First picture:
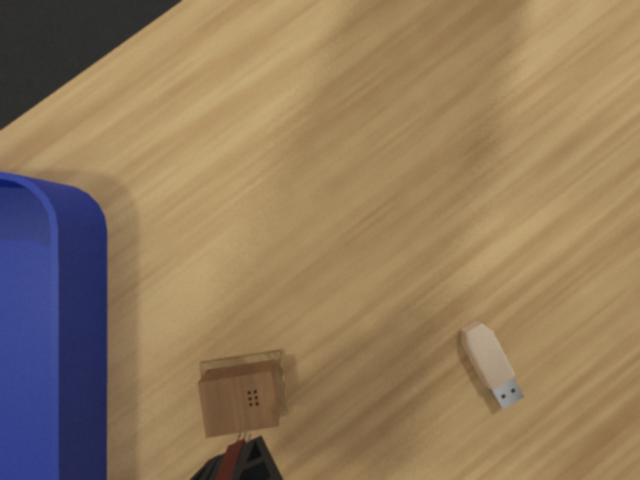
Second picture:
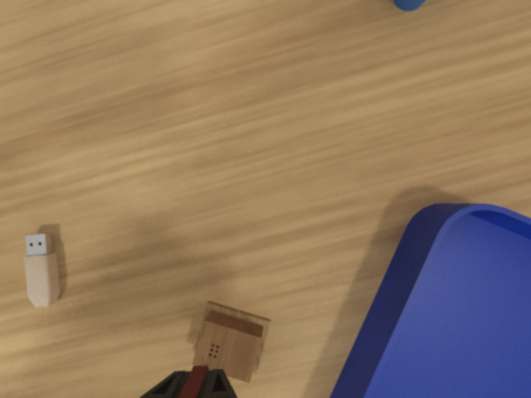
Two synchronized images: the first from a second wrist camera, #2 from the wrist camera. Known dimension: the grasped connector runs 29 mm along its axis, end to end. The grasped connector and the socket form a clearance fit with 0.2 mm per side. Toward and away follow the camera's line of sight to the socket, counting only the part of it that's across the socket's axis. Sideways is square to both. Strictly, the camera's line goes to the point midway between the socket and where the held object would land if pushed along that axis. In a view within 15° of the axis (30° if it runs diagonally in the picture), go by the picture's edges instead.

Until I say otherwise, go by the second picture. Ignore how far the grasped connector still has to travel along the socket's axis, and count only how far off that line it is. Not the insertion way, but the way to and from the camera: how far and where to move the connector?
4.7 mm farther from the camera
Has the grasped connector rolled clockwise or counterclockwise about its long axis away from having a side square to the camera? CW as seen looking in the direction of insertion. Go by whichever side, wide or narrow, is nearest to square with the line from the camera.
counterclockwise
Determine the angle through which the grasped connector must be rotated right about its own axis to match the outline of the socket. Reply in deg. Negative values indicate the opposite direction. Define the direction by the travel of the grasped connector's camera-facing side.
17.9
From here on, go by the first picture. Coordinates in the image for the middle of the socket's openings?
(253, 398)
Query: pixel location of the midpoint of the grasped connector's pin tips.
(247, 436)
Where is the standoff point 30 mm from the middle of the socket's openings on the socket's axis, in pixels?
(237, 449)
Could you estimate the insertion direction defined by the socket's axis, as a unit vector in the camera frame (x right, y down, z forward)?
[-0.06, -0.02, 1.00]
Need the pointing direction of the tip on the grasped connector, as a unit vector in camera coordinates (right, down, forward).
[-0.02, -0.05, 1.00]
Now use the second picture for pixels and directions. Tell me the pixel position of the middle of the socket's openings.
(213, 350)
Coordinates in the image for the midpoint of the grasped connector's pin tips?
(206, 363)
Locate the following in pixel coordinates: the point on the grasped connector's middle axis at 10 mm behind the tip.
(200, 379)
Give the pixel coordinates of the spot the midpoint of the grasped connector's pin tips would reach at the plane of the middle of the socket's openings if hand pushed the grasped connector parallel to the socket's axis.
(216, 341)
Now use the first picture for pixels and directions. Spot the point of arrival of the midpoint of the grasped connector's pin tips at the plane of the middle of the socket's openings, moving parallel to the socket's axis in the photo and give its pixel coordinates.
(254, 409)
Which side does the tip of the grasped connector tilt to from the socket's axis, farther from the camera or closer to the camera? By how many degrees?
Hard to tell from this view: probably between 6.0 deg closer and 23.0 deg farther. I'd look again from closer, or from another side.
